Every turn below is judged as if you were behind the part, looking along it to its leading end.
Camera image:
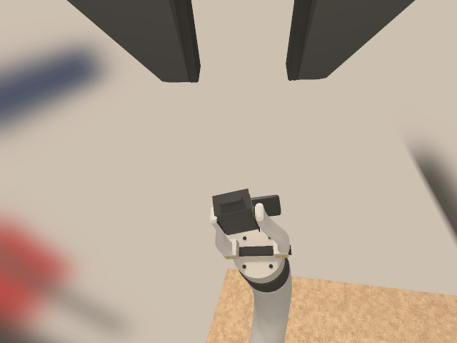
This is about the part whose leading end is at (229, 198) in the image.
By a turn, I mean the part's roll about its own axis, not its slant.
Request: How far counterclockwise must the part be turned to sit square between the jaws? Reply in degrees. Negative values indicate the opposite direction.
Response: +10.0
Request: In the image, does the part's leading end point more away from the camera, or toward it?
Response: Toward
